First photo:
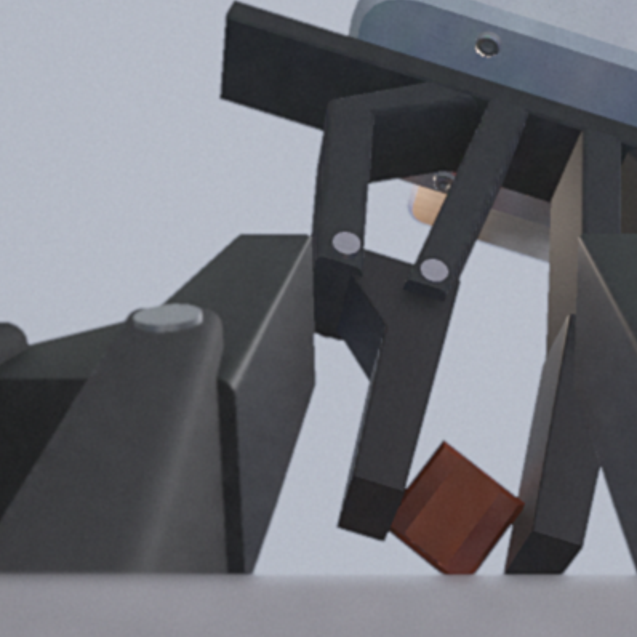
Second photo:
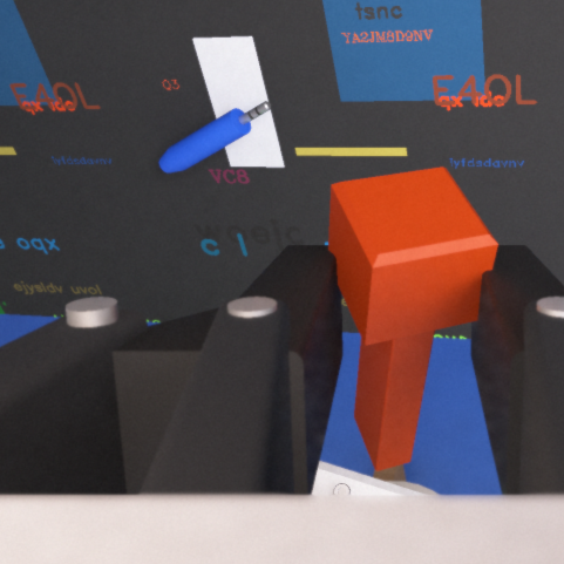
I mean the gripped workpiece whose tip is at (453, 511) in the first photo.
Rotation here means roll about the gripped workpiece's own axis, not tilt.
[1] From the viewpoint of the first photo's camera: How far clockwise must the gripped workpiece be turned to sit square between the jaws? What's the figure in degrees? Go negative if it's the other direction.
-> -21

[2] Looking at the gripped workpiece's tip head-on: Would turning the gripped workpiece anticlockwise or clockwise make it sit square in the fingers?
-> anticlockwise

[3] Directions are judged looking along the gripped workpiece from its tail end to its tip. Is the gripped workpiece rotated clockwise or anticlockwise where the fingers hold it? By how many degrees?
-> 21° anticlockwise
